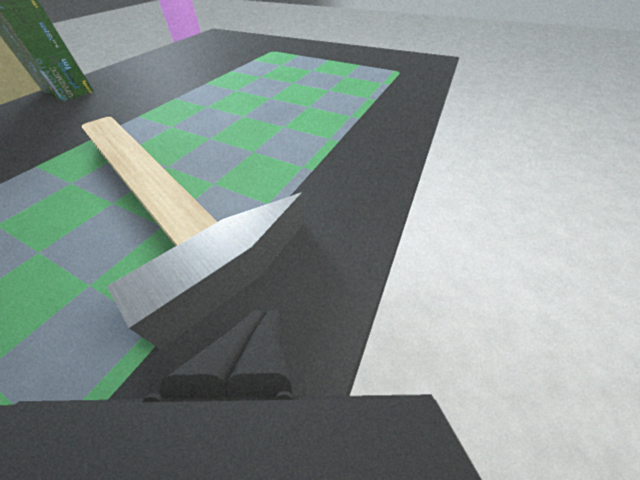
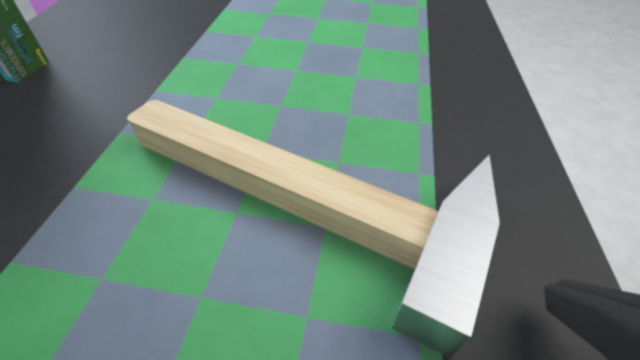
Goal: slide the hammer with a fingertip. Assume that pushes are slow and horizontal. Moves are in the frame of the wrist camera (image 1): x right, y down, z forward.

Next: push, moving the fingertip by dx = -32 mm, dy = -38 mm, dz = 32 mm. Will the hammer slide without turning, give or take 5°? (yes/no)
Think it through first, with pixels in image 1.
The push goes from (267, 322) to (225, 245).
In image 1, it goes mostly up.
The center of mass is at (205, 253).
The push's line passes right of the center of mass.
Pushing up, right of the center of mass, turns it counterclockwise.
Answer: no

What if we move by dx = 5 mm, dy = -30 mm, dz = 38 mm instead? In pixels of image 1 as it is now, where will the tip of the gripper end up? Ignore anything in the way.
(287, 257)

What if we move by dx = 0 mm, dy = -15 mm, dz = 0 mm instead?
(267, 292)

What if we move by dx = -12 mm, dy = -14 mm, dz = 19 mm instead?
(253, 288)

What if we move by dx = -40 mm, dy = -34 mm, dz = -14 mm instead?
(170, 256)

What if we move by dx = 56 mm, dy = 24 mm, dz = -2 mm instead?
(378, 373)
